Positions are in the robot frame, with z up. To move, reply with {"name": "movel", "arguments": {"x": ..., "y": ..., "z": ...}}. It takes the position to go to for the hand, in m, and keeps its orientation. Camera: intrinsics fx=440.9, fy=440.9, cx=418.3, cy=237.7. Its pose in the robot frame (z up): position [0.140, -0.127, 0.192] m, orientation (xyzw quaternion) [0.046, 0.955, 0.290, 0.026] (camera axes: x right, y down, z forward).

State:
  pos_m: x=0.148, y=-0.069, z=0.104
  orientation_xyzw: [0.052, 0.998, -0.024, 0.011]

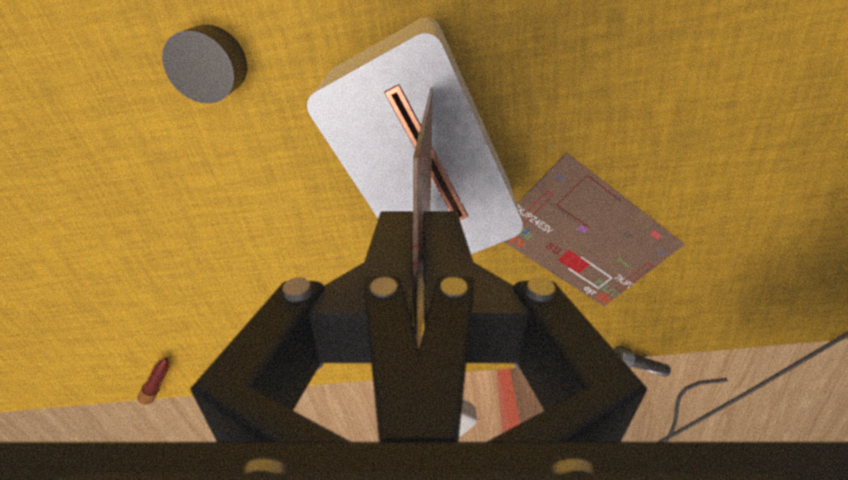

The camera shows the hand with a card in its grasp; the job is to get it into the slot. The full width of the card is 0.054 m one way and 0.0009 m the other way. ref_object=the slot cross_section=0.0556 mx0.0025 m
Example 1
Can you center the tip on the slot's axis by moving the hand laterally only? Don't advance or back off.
{"name": "movel", "arguments": {"x": 0.148, "y": -0.069, "z": 0.104}}
